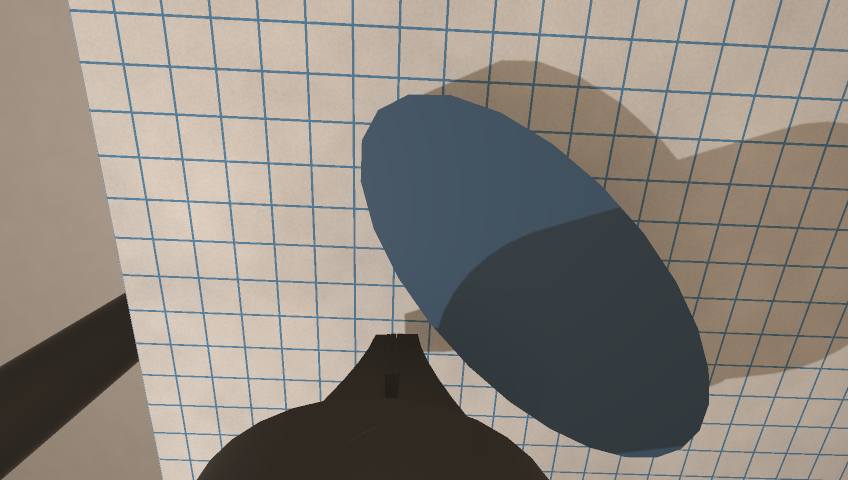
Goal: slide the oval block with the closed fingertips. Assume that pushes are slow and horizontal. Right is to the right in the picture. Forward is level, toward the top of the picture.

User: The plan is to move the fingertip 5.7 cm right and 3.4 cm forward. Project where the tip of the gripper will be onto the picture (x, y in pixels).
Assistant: [552, 271]

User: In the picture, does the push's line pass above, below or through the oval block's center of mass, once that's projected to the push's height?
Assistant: Through it

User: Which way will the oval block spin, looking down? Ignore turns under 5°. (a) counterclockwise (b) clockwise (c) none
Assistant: c
